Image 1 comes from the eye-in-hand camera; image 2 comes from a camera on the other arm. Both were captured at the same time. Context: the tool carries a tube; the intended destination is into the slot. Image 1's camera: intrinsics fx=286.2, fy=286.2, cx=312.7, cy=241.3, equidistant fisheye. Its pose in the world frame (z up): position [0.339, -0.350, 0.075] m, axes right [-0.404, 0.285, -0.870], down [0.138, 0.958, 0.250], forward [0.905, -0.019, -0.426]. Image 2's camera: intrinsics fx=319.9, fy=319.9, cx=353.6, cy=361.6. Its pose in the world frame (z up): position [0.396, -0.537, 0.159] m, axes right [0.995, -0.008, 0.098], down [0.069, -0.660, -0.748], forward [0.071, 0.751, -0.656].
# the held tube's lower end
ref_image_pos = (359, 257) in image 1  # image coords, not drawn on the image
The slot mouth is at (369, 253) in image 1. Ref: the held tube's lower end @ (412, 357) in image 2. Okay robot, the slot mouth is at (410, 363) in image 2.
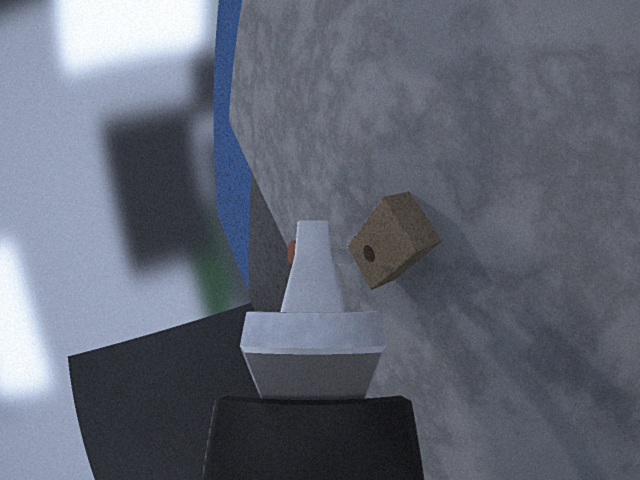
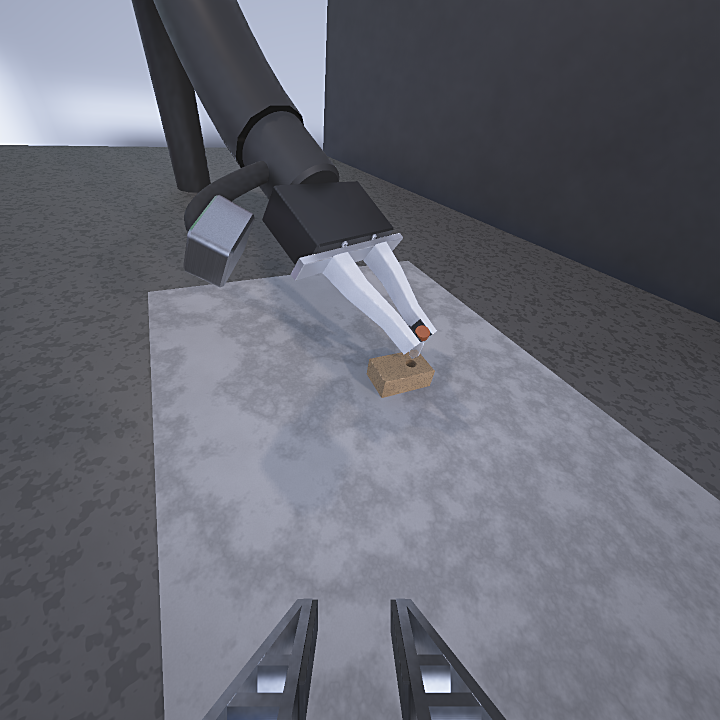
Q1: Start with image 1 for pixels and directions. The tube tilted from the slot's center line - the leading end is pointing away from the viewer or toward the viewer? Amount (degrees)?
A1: away, 5°
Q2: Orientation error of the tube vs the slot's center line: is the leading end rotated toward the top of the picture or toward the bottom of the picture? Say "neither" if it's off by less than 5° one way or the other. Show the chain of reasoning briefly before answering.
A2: Leading end at (359, 257)
30 mm back along its center line: (306, 253)
If it were straight, that would be at (308, 274)
The difference has a component of 21.1 px toward the top of the picture
At about 2.17 px/mm, that's 21.1 / 2.17 = 9.7 mm
Its rear end leans asin(9.7 / 30) = 19° that way, so its leading end points toward the bottom of the picture
Final answer: down
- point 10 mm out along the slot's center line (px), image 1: (353, 259)
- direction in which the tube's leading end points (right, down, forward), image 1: [0.89, 0.09, 0.44]
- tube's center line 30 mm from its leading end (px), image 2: (420, 337)
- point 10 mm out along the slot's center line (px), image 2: (413, 354)
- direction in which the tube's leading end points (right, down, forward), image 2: [-0.05, 0.49, 0.87]
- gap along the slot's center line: 6.4 mm
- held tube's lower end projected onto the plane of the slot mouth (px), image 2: (410, 363)
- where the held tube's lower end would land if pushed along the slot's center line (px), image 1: (369, 253)
